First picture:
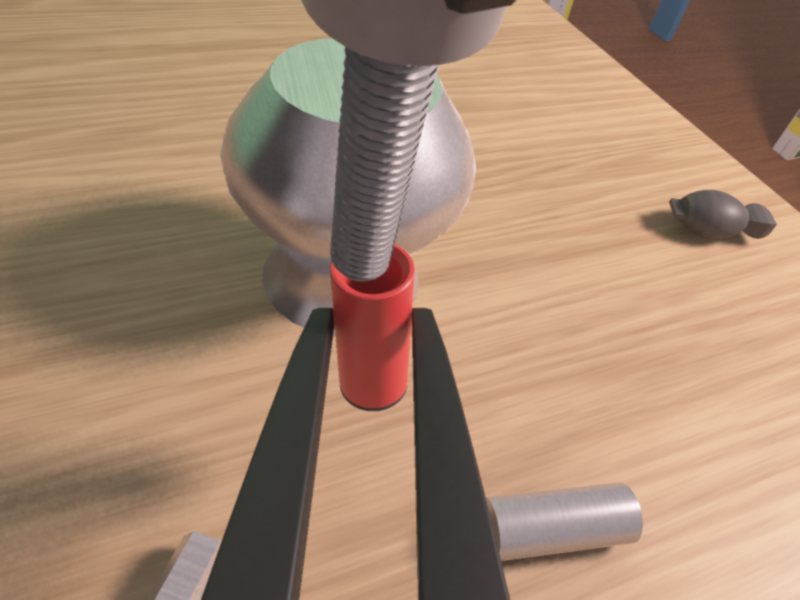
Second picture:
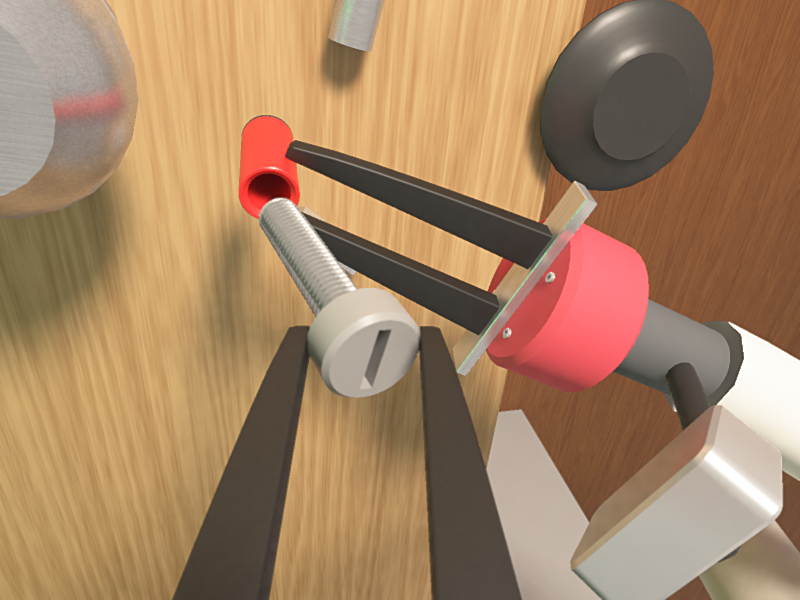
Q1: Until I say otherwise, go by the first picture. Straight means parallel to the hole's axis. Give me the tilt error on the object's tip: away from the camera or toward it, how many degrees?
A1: Away from the camera, 15°
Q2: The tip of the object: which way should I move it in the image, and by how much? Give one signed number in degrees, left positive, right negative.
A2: -6°
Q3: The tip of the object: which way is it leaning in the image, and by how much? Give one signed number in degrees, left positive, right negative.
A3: 6°
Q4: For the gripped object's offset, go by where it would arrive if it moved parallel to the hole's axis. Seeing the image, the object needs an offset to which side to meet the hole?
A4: The right
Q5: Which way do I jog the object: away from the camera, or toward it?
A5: away
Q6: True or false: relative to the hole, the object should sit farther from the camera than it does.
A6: True
